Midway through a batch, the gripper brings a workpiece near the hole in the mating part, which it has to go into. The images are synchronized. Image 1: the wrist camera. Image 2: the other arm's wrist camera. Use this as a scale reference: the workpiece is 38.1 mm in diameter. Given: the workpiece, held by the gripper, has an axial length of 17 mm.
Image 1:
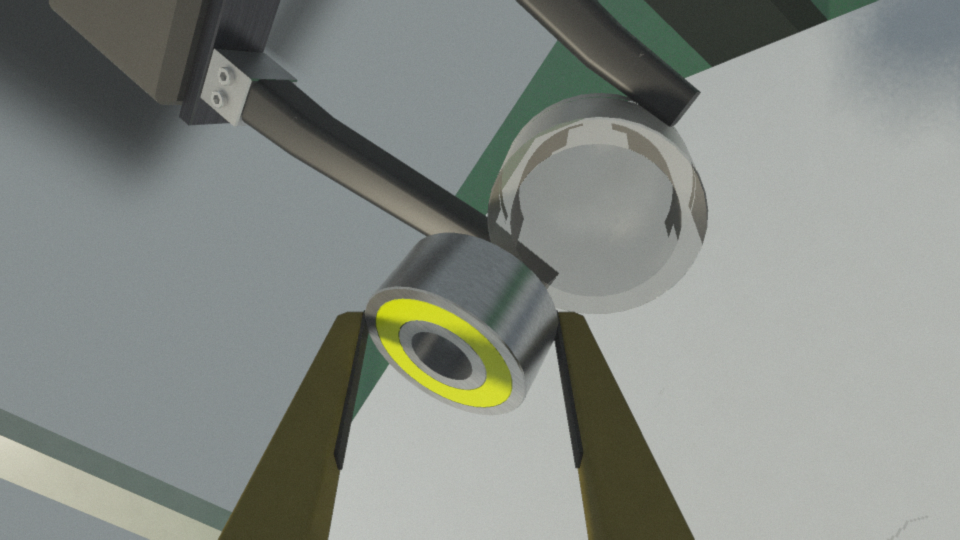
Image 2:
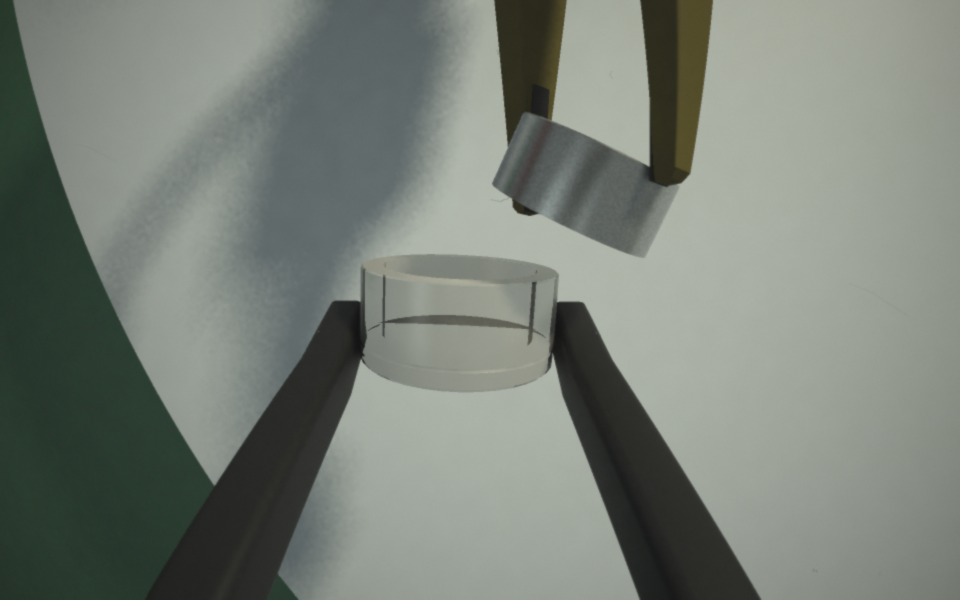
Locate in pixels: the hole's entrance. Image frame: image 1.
[593, 226]

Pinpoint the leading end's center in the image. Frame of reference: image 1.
[479, 299]

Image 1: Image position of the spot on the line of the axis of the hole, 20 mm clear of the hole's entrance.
[592, 269]

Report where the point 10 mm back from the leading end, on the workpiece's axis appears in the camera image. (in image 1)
[458, 331]

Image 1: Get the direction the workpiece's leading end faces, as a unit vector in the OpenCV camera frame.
[0.45, -0.64, 0.62]

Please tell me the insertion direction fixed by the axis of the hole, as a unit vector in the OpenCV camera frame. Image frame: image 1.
[0.18, -0.50, 0.85]

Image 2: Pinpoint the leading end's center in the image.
[569, 218]

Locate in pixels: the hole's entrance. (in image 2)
[460, 266]

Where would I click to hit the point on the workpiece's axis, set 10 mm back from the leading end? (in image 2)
[588, 178]

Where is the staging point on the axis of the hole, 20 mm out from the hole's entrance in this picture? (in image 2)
[464, 186]

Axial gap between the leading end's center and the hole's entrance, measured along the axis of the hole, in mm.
14.2 mm

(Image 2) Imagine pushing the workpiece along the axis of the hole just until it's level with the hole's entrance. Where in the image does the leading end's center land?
[565, 280]

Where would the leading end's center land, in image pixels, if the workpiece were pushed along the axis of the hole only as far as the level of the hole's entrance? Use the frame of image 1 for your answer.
[489, 269]

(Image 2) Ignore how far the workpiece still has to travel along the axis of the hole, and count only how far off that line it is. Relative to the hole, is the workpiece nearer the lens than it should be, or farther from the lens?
Nearer

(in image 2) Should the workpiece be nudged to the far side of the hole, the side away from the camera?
Yes

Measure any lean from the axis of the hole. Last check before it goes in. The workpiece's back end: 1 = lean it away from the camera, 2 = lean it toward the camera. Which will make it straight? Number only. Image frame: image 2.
1

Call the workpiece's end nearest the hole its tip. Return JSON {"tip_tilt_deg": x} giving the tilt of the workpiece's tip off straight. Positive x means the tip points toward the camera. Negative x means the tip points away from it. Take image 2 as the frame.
{"tip_tilt_deg": -5.9}

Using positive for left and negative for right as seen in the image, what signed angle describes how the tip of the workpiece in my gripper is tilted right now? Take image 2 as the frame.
20.9°

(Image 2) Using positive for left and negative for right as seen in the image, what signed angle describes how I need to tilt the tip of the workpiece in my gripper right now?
-20.9°

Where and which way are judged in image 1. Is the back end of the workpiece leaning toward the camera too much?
No

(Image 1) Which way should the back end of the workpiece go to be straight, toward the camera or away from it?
Toward the camera, by 16.2°.
